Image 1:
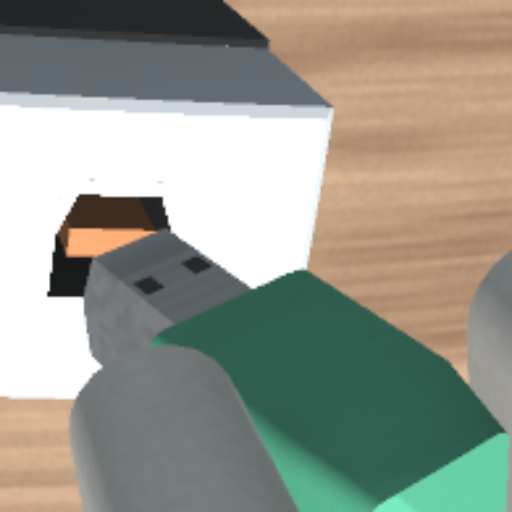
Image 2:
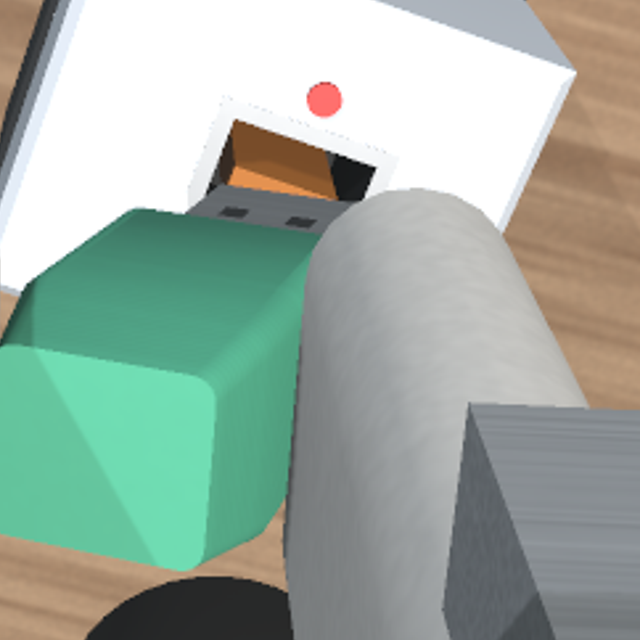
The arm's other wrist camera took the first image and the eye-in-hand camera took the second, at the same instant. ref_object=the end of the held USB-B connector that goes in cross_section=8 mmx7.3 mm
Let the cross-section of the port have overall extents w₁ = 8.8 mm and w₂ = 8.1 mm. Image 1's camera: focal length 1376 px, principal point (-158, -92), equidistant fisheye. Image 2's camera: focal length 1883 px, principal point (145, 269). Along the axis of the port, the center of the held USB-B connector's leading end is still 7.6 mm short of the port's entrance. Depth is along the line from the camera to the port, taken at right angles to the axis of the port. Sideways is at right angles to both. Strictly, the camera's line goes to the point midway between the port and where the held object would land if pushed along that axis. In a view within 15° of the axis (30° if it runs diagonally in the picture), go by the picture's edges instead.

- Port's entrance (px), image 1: (113, 247)
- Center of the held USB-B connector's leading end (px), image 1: (134, 287)
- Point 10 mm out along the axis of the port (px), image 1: (141, 306)
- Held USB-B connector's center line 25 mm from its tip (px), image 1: (365, 471)
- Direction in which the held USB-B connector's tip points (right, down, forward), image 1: [-0.32, -0.17, 0.93]
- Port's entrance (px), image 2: (280, 204)
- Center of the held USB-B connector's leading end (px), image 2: (287, 257)
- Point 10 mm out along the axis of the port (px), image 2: (292, 270)
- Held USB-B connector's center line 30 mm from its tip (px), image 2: (107, 446)
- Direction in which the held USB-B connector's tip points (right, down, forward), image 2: [0.31, -0.26, 0.92]
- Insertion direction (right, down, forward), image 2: [0.01, -0.38, 0.92]
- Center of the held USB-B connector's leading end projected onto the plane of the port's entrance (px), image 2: (279, 209)
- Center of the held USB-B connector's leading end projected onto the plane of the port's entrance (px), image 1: (113, 244)

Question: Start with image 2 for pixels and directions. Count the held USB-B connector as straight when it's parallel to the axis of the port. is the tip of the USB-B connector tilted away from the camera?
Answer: yes

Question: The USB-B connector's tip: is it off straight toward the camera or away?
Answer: Away, by 10°.

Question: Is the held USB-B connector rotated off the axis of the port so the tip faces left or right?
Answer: Right

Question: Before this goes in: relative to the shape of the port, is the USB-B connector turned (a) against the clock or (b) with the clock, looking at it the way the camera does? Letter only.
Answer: a

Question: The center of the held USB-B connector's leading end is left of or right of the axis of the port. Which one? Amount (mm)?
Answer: Left, 0.1 mm

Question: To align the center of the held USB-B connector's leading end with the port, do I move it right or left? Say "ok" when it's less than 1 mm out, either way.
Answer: ok

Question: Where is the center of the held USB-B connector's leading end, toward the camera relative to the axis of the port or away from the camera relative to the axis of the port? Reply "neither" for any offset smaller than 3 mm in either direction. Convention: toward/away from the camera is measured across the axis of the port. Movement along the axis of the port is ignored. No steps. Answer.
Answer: neither

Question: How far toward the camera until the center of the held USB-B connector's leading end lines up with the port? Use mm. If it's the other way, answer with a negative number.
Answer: 0.2

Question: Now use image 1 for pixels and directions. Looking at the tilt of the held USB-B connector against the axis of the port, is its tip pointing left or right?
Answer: Left

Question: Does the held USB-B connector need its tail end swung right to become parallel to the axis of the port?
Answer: No

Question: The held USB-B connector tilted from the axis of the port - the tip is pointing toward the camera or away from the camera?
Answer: Toward
